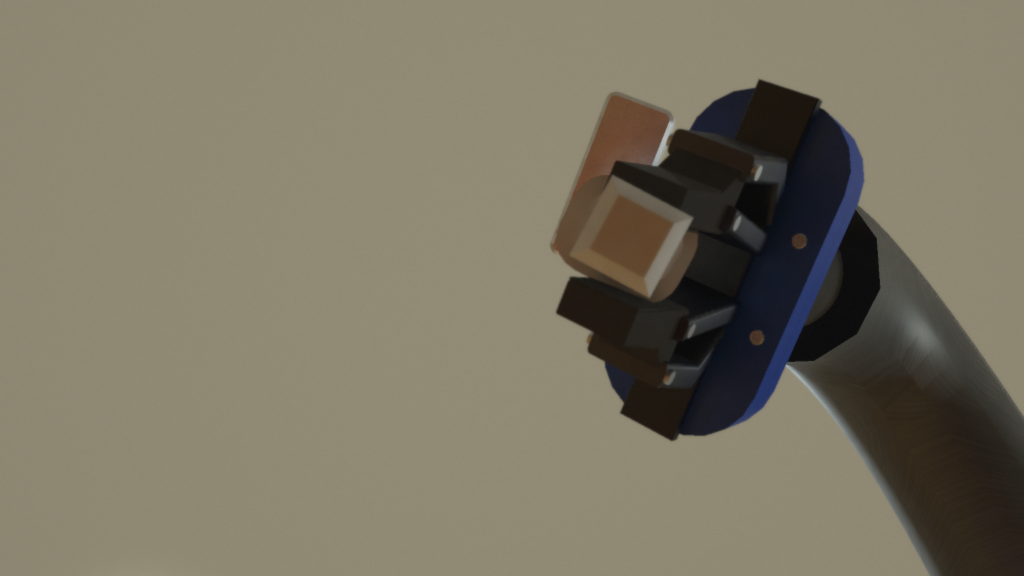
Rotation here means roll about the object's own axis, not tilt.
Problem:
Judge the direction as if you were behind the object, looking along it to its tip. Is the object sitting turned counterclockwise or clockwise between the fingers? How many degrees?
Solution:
Counterclockwise, 7°

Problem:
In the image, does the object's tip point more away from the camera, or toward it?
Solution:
Toward

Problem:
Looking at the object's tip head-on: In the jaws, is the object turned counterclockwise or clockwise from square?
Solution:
Clockwise

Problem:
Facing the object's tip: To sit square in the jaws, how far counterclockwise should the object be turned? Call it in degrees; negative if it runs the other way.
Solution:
7
